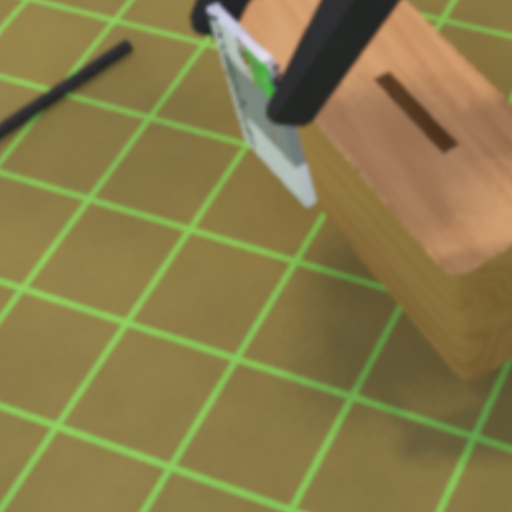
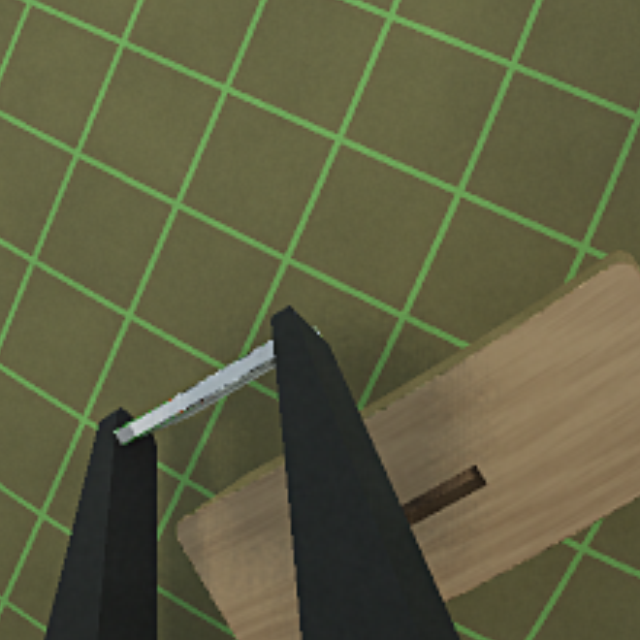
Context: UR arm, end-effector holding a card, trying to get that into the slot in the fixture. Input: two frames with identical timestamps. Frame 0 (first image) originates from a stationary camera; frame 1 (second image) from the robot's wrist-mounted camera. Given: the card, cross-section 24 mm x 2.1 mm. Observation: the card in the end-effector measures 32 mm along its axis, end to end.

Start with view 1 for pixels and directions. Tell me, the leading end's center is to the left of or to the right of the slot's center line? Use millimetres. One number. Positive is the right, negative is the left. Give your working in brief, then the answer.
Leading end at (280, 171), slot at (415, 111)
Gap along the axis ≈ 11.0 mm
Pushed straight in, it lands at (289, 210)
Its miss has a component of 141.6 px to the left
Scale that way ≈ 5.2 px/mm
Offset = 141.6 / 5.2 = 27.2 mm
So: -27.2

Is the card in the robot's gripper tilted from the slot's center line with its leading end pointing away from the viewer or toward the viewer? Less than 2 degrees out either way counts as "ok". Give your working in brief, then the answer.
If it were straight, the card would be seen about 43° from end-on
It's seen about 50° from end-on
Its tail end leans 50 - 43 = 7° away from the viewer, so its leading end points toward the viewer
So: toward

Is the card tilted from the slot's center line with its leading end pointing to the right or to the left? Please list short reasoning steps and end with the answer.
Leading end at (280, 171)
30 mm back along its center line: (244, 43)
If it were straight, that would be at (254, 55)
The difference has a component of 9.0 px to the left
At about 5.84 px/mm, that's 9.0 / 5.84 = 1.5 mm
Its tail end leans asin(1.5 / 30) = 3° that way, so its leading end points to the right
So: right

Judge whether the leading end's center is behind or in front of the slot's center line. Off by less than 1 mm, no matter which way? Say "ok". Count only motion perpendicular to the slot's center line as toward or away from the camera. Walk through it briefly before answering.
View 1: leading end at (280, 171), slot at (415, 111)
View 2: leading end at (253, 371), slot at (412, 512)
Let g be the gap along the axis, d the offset away from view 1's camera, and s the offset to the right in view 1
s ≈ -27.2 mm
In view 1 it looks -7.4 mm out along the axis: 0.69 g + 0.72 d + 0.04 s = -7.4
In view 2 it looks -4.6 mm out along the axis: 0.34 g - 0.6 d + 0.73 s = -4.6
Solving: g = 10.9 mm, d = -19.2 mm
So: in front
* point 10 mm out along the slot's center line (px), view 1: (410, 75)
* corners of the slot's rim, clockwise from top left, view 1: (373, 79), (389, 70), (459, 144), (443, 154)
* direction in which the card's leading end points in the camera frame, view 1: [0.15, 0.82, 0.56]
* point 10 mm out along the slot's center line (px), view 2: (399, 531)
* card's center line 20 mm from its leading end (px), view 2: (220, 384)
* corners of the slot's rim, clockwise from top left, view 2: (339, 538), (475, 464), (487, 484), (350, 557)
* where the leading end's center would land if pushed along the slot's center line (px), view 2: (275, 361)
